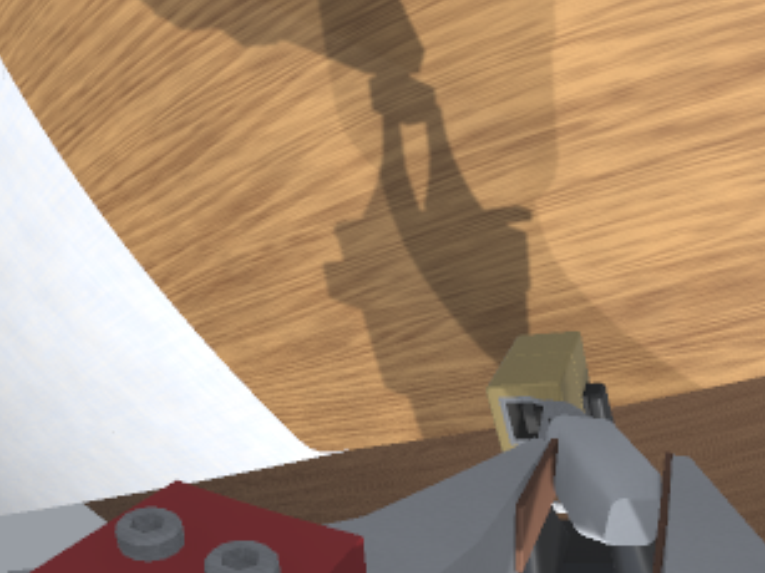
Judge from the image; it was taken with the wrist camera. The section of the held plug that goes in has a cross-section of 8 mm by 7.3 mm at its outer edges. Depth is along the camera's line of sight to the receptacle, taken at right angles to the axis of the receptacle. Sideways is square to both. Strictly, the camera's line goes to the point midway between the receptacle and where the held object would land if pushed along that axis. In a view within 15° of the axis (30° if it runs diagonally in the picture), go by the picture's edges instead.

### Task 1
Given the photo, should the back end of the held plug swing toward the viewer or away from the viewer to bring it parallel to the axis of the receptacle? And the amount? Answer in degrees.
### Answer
Away, 19°
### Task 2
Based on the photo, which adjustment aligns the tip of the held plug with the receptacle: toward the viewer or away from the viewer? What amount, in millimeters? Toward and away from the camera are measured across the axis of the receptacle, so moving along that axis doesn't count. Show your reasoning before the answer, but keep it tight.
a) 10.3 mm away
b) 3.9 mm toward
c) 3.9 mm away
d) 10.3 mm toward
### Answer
Tip at (559, 421), receptacle at (529, 420)
Gap along the axis ≈ 2.1 mm
Pushed straight in, it lands at (562, 415)
Its miss has a component of 17.1 px toward the viewer
Scale that way ≈ 4.38 px/mm
Offset = 17.1 / 4.38 = 3.9 mm
Answer: c
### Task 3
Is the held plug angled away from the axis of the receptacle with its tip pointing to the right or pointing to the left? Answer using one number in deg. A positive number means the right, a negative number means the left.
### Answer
-20
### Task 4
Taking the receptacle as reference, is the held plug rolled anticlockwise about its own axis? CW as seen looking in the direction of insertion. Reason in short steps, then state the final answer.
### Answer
Across its tip, its midline runs from (540, 419) to (578, 423)
Matched to the receptacle, that would run from (541, 426) to (578, 416)
So it's rolled about 22° clockwise
Answer: No
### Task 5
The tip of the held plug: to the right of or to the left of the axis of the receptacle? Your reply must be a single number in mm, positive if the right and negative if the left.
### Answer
5.3
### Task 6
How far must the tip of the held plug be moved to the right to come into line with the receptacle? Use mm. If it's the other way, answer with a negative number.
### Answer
-5.3
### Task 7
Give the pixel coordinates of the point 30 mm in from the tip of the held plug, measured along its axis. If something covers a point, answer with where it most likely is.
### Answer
(612, 494)
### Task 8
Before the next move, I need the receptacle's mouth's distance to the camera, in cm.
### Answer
12.7 cm
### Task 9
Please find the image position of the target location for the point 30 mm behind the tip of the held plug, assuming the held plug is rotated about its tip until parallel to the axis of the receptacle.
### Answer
(522, 526)
